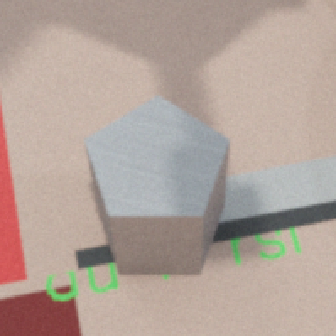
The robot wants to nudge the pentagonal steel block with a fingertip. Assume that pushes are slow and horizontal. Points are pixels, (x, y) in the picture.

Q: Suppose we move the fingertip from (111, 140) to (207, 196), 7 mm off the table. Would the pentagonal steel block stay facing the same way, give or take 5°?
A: No
